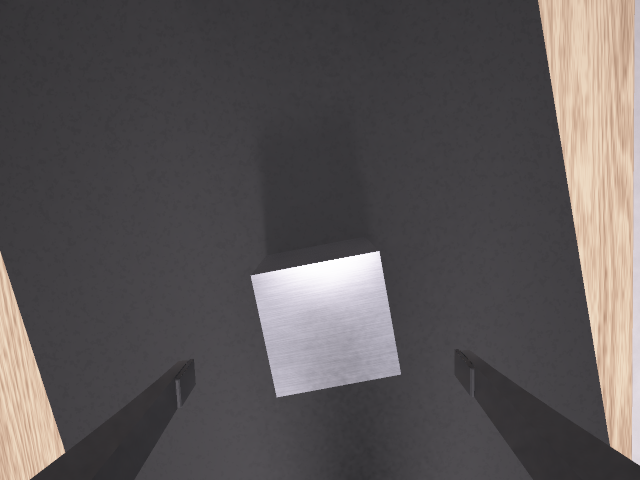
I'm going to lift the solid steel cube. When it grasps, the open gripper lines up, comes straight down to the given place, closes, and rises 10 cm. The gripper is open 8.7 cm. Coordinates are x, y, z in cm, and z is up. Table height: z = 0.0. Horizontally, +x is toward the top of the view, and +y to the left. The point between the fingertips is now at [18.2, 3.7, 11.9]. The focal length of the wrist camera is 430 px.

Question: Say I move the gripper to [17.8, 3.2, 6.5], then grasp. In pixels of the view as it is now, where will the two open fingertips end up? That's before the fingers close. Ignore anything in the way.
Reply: [238, 330] and [427, 323]

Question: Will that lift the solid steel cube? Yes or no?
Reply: No

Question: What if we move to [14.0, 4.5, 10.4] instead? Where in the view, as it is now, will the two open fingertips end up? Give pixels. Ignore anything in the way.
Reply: [188, 459] and [416, 450]

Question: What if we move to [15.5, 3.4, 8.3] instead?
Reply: [228, 394] and [432, 387]

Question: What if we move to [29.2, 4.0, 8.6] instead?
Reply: [203, 58] and [430, 50]

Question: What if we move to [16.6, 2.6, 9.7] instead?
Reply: [239, 387] and [462, 379]

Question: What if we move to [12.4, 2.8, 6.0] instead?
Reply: [251, 434] and [429, 427]
